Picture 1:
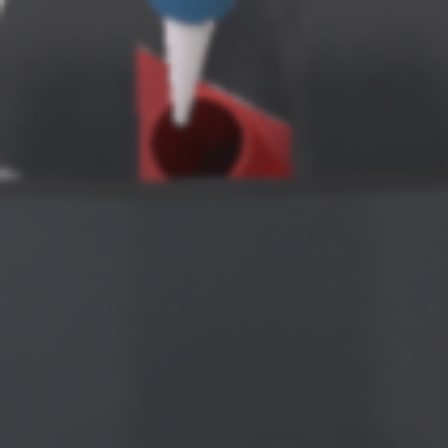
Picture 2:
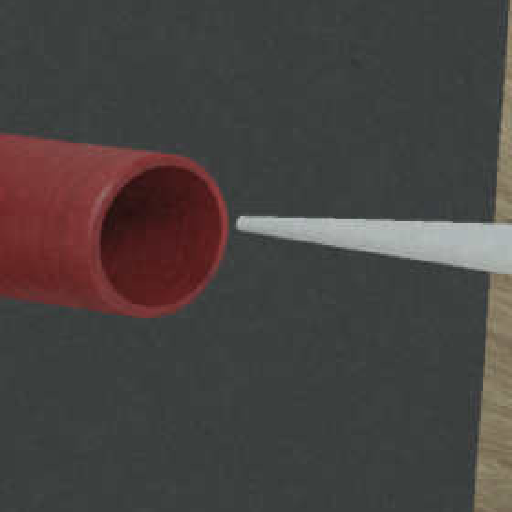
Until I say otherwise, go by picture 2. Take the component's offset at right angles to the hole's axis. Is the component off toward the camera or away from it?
away
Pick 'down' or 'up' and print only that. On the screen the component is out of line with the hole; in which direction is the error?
up
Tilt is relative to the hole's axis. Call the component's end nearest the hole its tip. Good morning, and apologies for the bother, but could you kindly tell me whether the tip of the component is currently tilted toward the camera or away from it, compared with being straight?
Toward
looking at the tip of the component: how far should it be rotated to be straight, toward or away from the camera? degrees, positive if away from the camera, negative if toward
+17°
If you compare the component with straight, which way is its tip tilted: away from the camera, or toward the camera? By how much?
Toward the camera, 17 degrees
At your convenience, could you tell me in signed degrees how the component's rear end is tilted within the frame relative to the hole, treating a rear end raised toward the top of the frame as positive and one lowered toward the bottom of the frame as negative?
+2°
